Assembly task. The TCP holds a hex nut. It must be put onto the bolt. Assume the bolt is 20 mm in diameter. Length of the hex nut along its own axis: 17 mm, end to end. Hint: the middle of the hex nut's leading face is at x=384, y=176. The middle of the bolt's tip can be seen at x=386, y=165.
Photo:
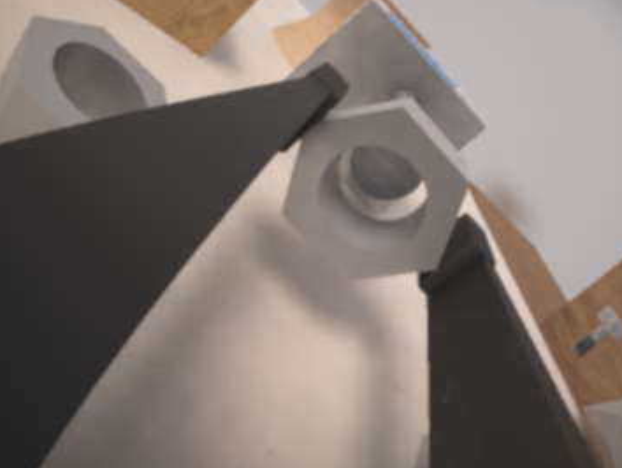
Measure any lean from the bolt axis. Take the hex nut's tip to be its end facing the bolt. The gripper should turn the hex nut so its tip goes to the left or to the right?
So the tip goes to the left.

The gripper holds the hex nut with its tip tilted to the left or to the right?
The tip is tilted to the right.

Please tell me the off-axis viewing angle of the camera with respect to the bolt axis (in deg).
17

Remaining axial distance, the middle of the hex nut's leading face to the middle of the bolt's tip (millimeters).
9.3 mm

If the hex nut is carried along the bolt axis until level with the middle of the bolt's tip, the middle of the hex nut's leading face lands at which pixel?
x=387, y=164

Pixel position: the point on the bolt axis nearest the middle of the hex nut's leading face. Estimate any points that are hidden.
x=383, y=177
